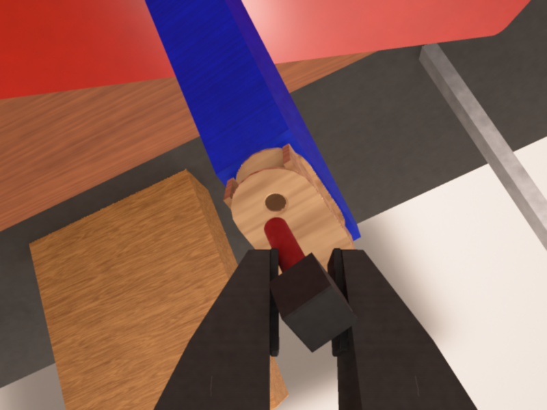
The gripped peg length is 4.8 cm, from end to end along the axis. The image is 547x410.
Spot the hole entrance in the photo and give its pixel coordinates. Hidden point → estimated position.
(275, 203)
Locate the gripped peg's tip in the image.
(275, 228)
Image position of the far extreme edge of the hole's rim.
(275, 212)
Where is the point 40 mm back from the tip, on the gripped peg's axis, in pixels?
(311, 300)
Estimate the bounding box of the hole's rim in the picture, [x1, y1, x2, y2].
[265, 194, 286, 212]
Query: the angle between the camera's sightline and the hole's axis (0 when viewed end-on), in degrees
29°
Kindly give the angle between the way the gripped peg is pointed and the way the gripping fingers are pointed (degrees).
42°
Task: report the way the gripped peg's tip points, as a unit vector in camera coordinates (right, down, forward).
[-0.22, -0.40, 0.89]
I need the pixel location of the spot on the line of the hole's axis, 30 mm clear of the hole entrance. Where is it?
(276, 249)
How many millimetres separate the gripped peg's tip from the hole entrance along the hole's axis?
24.1 mm
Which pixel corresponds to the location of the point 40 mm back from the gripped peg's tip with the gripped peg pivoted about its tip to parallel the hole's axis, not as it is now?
(276, 315)
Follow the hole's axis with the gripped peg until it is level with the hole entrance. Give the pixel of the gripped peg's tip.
(275, 193)
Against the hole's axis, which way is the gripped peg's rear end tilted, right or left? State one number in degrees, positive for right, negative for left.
12
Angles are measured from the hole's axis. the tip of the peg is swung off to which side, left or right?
left
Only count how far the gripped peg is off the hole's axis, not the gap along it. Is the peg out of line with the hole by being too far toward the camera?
Yes
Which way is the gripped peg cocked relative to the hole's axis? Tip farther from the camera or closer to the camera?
Farther
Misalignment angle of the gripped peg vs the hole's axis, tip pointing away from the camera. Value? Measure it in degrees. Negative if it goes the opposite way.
6
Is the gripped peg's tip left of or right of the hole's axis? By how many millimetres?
0.0 mm
